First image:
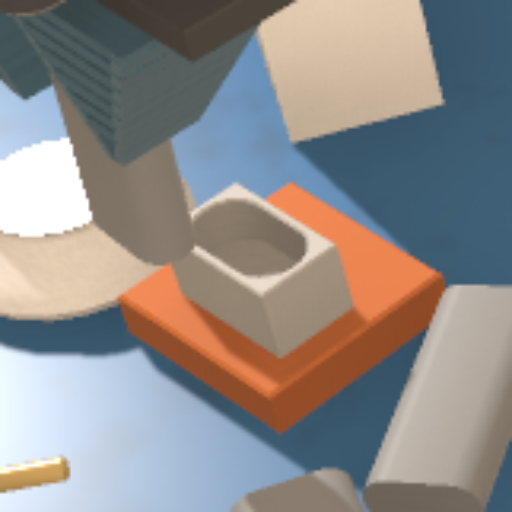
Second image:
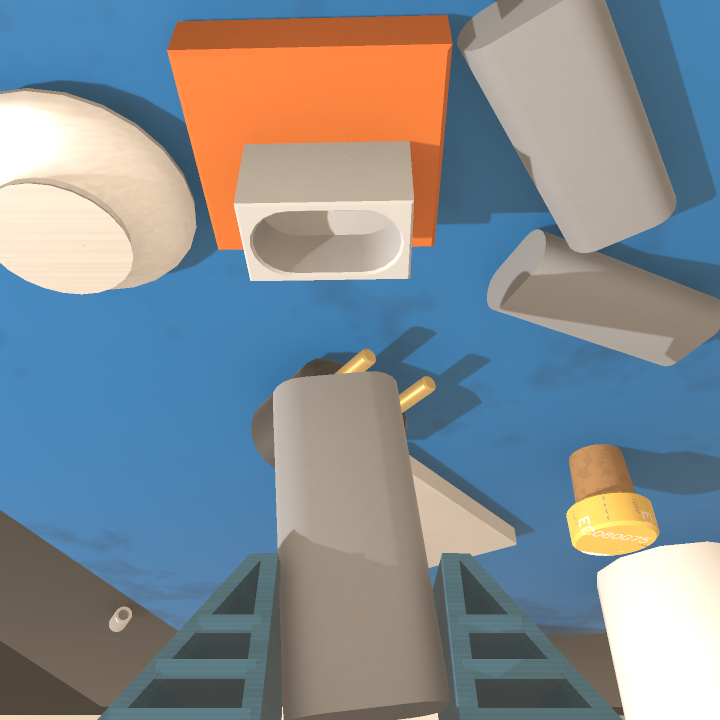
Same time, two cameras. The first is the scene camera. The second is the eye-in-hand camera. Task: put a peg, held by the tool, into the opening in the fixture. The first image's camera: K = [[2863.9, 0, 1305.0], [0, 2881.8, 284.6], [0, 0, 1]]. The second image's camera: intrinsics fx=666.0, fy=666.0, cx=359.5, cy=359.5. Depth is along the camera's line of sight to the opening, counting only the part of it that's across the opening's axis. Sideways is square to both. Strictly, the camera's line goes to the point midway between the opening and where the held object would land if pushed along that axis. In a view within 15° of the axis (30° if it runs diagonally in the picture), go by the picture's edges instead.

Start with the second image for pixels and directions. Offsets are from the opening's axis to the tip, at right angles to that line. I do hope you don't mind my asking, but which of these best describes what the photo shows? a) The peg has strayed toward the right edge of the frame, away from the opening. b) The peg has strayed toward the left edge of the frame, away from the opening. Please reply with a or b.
a
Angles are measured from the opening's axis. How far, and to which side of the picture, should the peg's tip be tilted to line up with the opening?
6° to the right
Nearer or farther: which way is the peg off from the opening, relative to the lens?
Farther
